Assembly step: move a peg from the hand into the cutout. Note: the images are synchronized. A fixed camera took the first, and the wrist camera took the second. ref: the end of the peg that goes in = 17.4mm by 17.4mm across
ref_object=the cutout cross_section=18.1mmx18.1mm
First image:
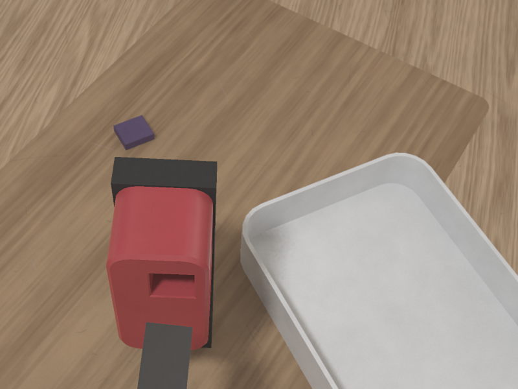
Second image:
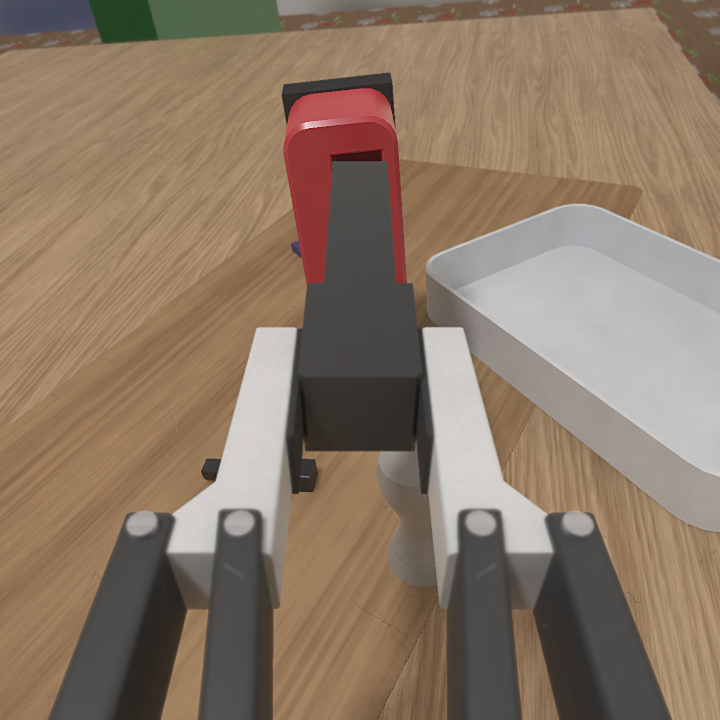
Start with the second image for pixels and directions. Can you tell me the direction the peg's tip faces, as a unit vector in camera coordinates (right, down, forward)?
[0.00, -0.66, 0.75]

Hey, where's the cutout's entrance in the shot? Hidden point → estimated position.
(358, 177)

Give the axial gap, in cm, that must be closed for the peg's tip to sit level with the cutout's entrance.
2.46 cm

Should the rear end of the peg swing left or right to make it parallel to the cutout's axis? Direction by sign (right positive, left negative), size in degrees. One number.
+2

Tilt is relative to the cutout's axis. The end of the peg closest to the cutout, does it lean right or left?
It leans right.

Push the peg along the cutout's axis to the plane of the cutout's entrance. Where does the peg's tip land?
(358, 158)

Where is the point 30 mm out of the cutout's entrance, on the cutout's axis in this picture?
(361, 214)

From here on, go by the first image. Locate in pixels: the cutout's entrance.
(172, 286)

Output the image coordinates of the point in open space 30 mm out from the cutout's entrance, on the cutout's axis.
(166, 354)

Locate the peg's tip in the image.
(168, 333)

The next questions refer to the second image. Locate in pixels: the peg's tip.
(359, 186)

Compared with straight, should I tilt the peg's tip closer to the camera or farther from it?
Farther from the camera.

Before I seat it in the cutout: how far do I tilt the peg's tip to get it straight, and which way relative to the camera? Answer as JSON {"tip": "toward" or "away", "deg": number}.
{"tip": "away", "deg": 3}

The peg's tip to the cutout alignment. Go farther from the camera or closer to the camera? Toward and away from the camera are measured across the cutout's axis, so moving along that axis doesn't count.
Farther

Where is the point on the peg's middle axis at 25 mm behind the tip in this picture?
(359, 225)

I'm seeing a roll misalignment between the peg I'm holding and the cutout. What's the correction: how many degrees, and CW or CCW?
6° CCW

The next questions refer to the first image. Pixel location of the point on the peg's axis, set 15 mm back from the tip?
(163, 371)

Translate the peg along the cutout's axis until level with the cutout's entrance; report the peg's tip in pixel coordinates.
(172, 277)

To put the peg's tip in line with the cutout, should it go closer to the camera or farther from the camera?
Farther

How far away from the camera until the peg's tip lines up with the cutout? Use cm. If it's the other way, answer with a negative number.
+0.71
